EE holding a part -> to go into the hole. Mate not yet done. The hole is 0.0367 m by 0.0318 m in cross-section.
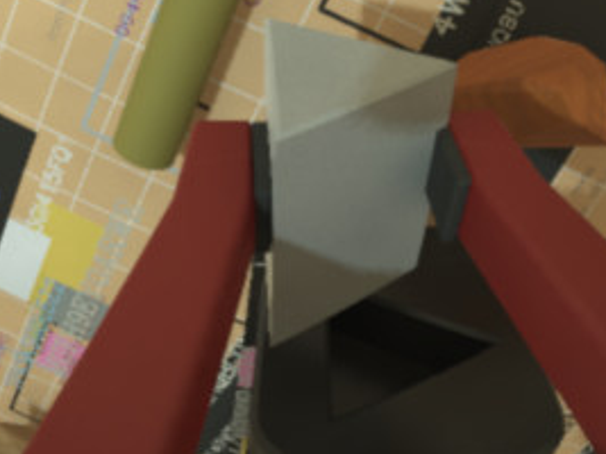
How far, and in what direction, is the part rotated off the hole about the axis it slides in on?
5 degrees counterclockwise

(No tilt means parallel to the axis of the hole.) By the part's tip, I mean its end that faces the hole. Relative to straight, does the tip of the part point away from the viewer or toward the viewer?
away

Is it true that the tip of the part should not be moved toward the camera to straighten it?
No

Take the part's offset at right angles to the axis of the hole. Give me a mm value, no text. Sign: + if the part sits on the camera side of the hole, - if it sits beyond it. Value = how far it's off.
-1.7

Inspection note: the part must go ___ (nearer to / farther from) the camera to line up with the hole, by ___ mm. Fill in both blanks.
Nearer to, 1.7 mm

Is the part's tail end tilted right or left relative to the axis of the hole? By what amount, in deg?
0 degrees

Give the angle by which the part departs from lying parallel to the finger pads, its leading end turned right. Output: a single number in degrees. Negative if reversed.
0
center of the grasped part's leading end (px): [317, 276]
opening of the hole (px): [387, 342]
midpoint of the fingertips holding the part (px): [346, 148]
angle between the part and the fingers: 90 degrees
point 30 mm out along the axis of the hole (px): [416, 208]
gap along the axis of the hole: 12.1 mm
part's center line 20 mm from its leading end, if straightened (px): [329, 180]
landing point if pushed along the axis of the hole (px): [310, 324]
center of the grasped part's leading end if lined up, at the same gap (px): [399, 293]
